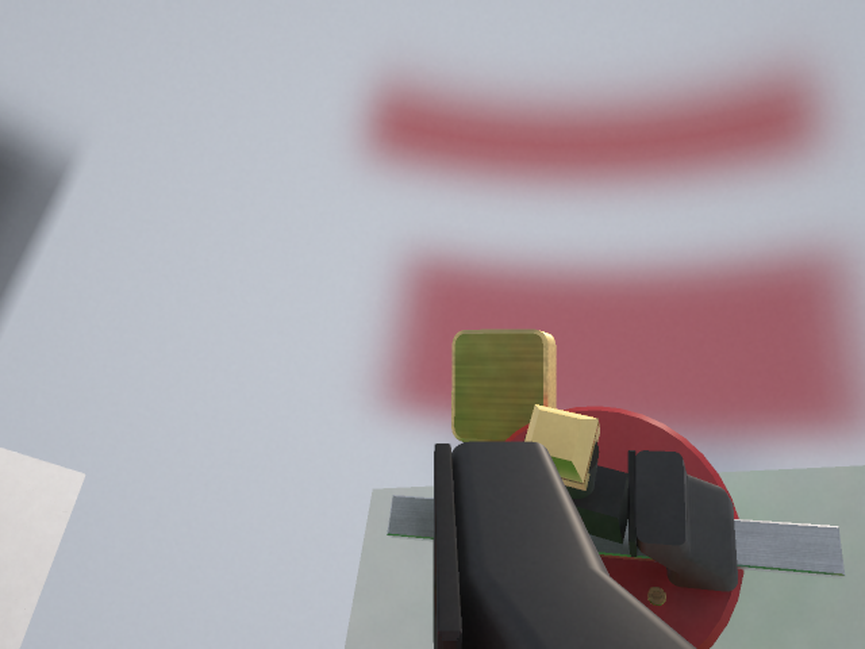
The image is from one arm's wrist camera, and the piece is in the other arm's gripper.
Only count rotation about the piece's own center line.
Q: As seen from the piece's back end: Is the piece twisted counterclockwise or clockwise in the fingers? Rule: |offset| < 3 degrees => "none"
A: Counterclockwise
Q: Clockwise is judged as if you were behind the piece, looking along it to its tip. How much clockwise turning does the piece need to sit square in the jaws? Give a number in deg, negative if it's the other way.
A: 12
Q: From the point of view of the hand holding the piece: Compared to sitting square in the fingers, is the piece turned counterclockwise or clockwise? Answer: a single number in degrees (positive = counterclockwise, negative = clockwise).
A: 12
